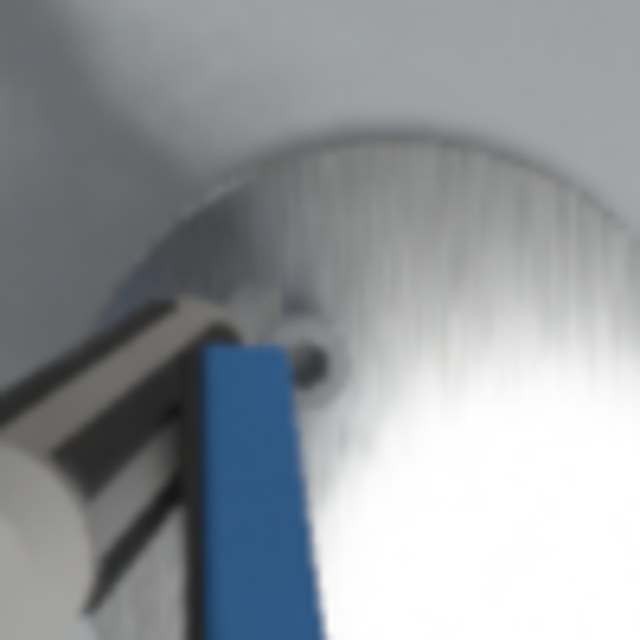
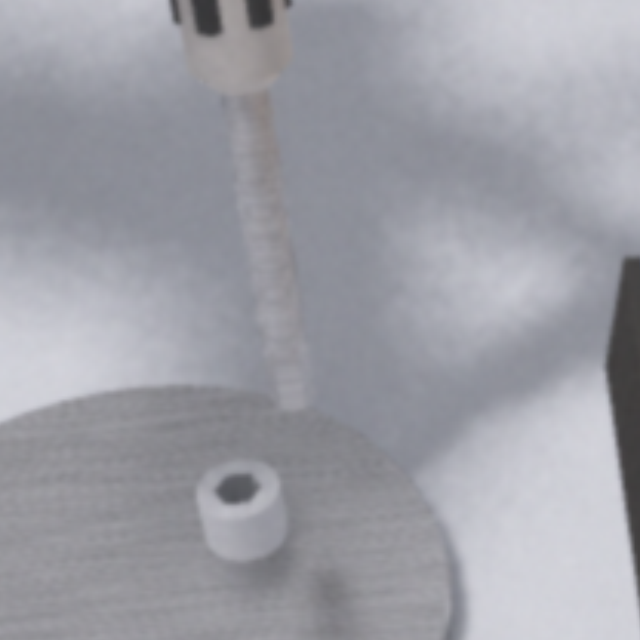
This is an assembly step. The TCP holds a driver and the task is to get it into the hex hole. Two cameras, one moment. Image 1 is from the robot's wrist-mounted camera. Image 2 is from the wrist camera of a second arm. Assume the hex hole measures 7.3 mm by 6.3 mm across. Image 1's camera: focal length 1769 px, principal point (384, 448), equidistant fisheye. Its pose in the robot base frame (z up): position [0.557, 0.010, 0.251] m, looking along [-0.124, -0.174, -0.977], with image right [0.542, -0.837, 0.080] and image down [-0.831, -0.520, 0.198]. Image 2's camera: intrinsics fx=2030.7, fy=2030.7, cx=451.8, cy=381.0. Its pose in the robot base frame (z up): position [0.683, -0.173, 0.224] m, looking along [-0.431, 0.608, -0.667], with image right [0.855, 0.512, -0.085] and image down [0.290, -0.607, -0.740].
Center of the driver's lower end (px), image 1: (260, 304)
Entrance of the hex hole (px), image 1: (305, 366)
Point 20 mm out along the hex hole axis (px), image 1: (311, 390)
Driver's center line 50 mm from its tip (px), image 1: (193, 363)
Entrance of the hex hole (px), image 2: (237, 488)
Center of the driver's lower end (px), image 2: (294, 401)
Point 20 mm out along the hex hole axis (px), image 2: (215, 389)
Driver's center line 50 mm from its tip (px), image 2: (245, 91)
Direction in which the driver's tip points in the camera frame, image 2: [0.09, 0.83, 0.55]
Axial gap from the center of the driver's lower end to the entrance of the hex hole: 10.9 mm
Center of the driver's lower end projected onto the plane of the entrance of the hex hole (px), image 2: (304, 455)
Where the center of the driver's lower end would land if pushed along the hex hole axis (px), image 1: (259, 294)
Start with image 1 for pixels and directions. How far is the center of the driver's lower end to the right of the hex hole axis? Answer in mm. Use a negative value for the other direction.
-6.0
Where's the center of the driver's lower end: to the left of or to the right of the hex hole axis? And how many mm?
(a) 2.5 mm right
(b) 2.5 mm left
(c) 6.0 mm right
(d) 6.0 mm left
d
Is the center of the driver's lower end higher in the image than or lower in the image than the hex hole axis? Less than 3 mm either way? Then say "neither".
Higher
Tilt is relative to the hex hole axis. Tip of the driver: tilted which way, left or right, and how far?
8° to the right
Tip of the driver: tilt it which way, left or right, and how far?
8° to the left
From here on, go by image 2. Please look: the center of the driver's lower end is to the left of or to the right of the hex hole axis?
Right
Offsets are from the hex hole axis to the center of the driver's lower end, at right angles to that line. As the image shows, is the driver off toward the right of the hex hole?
Yes
